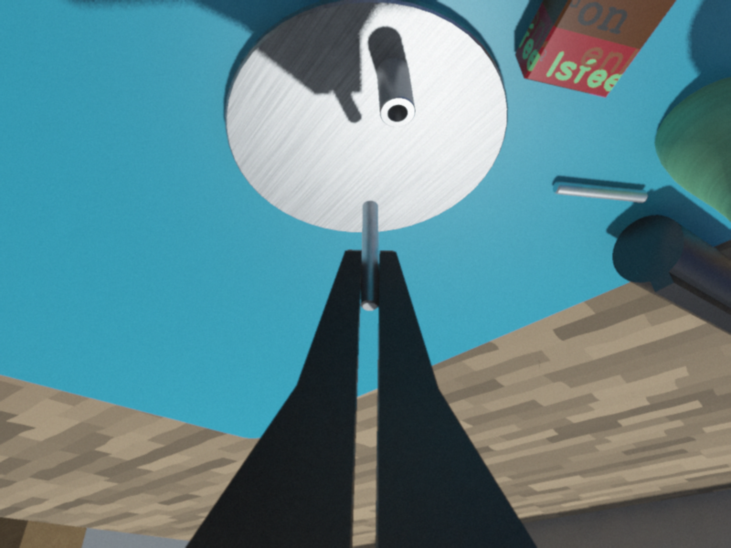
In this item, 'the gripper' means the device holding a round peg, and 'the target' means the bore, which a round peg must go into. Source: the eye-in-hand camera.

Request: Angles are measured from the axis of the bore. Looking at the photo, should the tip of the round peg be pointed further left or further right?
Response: It should be pointed further left.
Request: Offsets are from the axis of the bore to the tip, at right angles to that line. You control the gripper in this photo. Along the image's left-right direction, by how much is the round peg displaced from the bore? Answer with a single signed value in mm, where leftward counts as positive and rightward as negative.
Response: +8.8 mm
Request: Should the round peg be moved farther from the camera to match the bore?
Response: No
